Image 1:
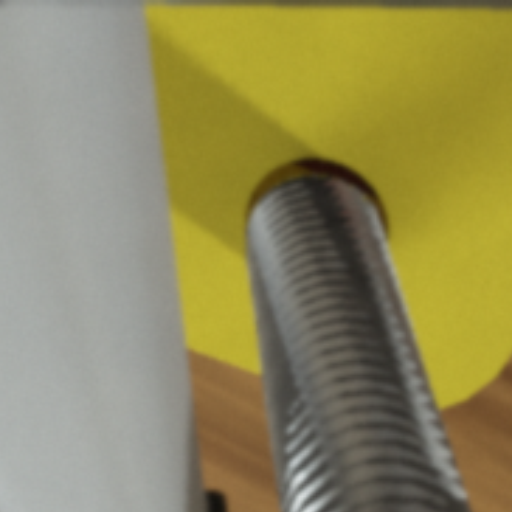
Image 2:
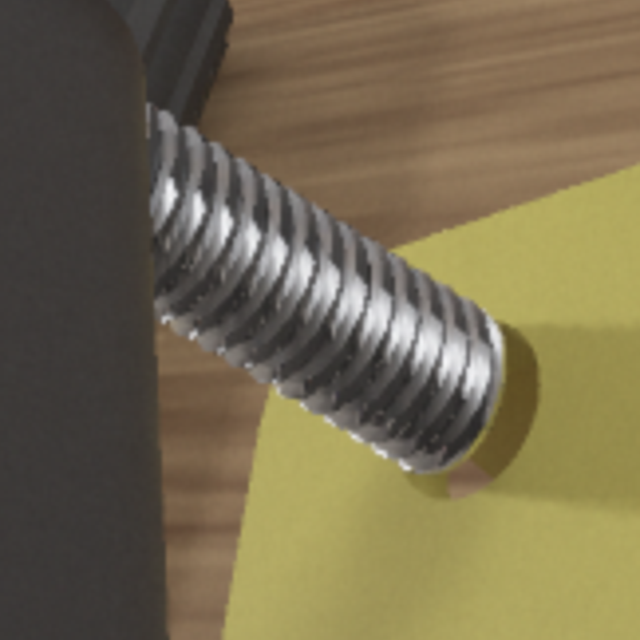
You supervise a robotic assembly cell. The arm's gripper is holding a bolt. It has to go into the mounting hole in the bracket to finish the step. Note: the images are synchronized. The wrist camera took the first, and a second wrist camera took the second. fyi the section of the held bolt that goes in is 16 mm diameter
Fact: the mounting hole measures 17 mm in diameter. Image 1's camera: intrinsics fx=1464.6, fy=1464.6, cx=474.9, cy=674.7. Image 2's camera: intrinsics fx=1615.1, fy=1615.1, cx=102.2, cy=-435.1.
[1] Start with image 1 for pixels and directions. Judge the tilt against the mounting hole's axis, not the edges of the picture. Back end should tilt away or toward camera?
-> away
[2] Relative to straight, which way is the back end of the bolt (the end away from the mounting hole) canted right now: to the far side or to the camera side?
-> Camera side
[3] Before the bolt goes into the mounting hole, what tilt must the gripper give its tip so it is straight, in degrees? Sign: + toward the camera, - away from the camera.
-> +2°
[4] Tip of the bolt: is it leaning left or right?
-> Left.
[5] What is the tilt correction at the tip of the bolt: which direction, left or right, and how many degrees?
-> Right, 8°
